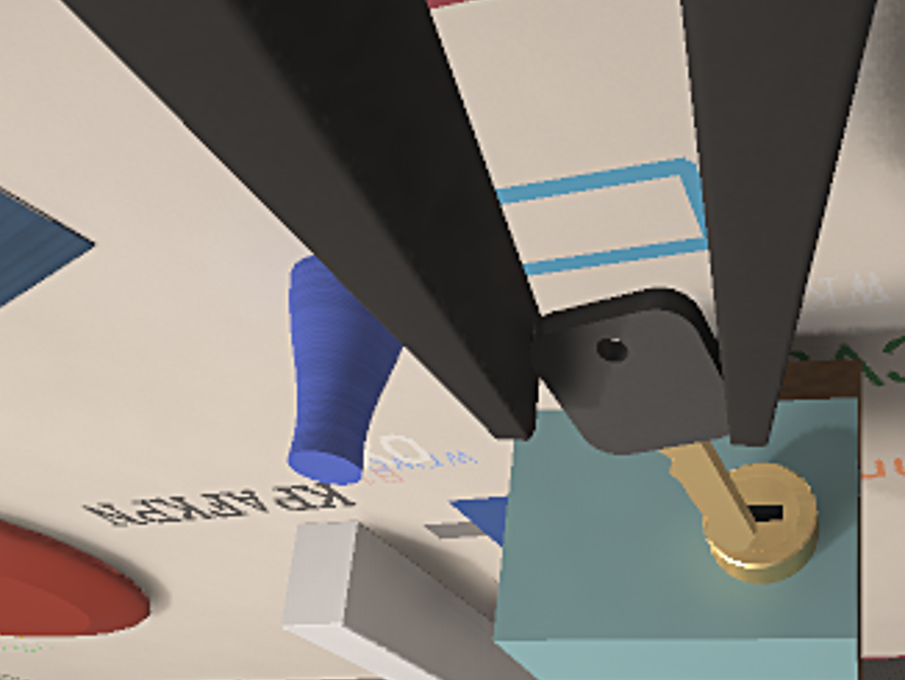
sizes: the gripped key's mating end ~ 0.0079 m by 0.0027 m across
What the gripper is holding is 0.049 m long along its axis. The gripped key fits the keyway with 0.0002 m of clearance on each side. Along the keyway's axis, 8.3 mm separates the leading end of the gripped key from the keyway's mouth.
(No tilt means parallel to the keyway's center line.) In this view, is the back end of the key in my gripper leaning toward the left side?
Yes
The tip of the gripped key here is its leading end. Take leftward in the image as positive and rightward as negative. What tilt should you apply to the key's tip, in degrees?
10°
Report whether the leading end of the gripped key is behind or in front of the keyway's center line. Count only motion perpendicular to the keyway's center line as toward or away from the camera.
in front
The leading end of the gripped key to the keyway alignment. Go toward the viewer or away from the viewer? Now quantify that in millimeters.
8.5 mm away
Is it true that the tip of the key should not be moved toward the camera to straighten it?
Yes
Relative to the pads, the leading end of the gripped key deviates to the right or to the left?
right
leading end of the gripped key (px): (739, 544)
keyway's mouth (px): (759, 513)
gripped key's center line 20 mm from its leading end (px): (691, 465)
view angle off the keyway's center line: 27°
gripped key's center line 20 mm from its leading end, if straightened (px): (721, 486)
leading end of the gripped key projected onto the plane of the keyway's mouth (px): (745, 564)
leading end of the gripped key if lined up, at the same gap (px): (753, 490)
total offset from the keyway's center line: 9.7 mm
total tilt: 18°
